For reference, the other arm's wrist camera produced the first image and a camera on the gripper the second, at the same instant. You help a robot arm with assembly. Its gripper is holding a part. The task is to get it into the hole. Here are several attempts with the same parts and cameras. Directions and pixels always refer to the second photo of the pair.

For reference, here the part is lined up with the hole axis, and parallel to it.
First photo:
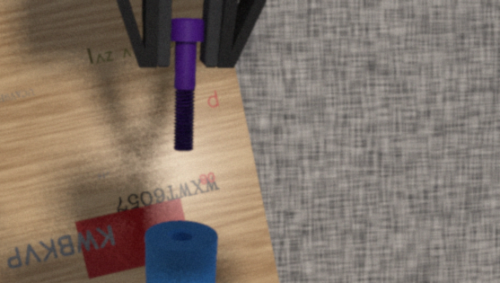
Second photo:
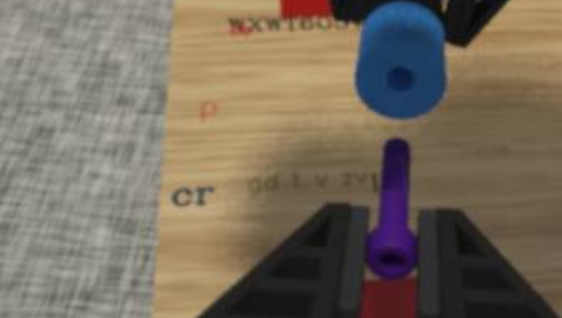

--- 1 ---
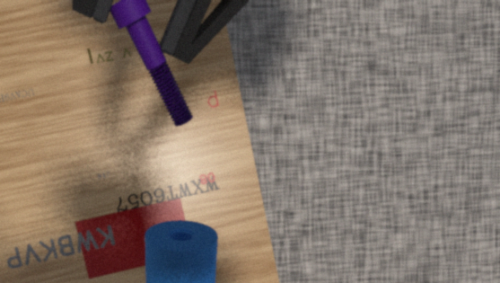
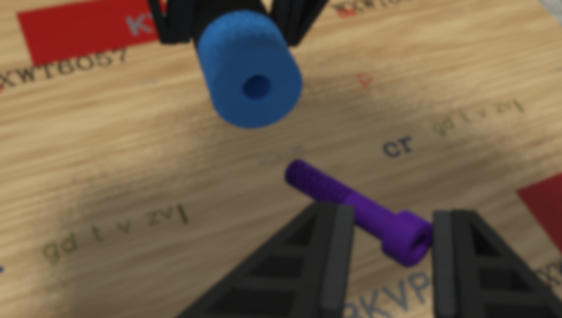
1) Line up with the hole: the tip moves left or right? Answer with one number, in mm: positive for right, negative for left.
-0.1

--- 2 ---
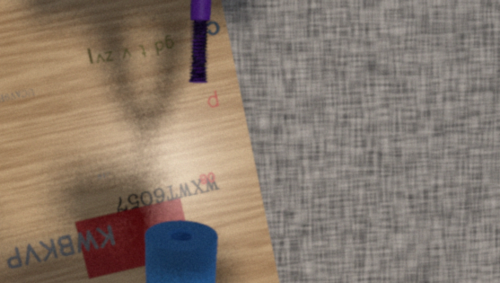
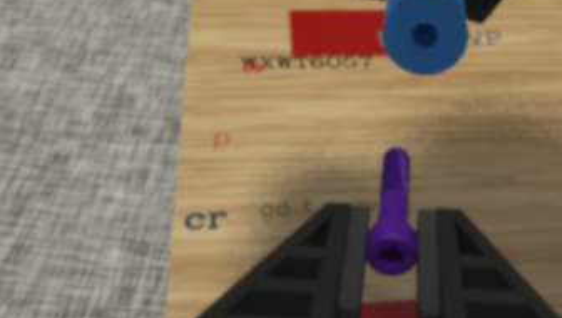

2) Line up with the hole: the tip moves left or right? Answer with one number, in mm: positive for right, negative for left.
4.4

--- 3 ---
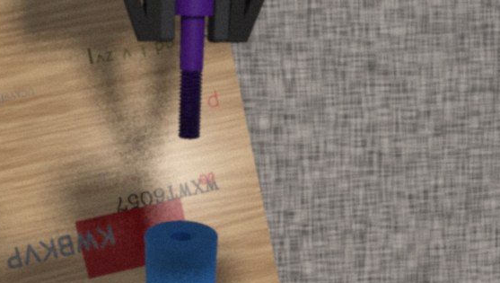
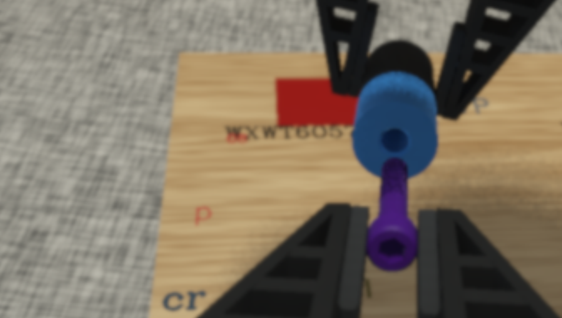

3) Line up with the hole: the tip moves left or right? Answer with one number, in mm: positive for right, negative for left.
-0.2

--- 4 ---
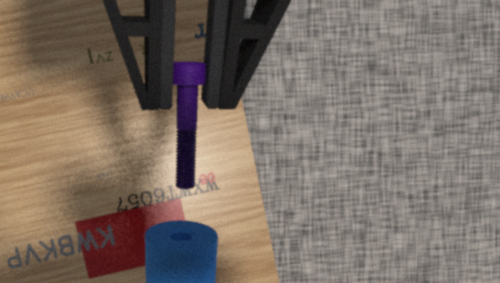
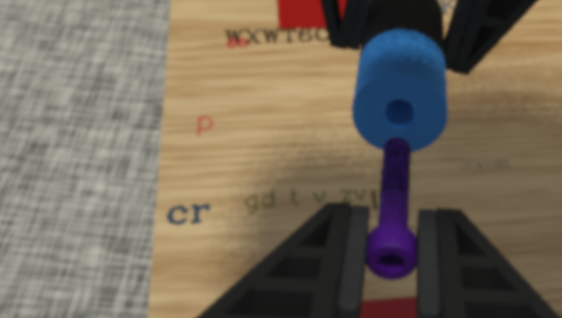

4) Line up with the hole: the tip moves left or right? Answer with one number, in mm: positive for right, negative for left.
0.2
